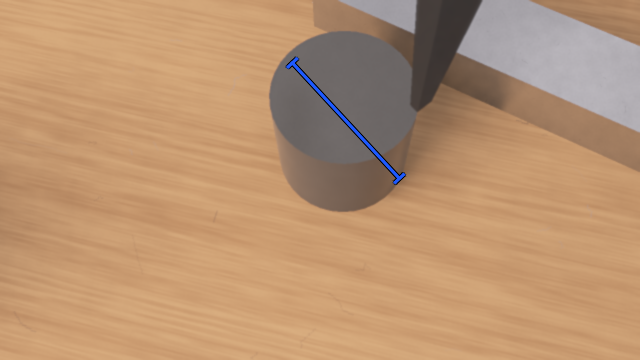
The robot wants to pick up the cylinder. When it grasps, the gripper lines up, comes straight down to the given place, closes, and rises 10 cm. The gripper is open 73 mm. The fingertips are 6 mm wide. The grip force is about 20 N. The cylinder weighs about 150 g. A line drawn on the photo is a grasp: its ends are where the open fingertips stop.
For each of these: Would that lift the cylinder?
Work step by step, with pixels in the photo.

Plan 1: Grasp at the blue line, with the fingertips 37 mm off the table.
Open fingertips: (292, 62) and (399, 178)
Way in: clear.
The fingers overlap it by 21 mm from their tips.
Width at the pads: 61 mm
Once gripped, the pads press on it head-on.
Weight: about 150 g
Center of mass: (343, 125), 0 mm horizontally from the middle of where it's gripped
The pads can hold that.
Answer: Yes
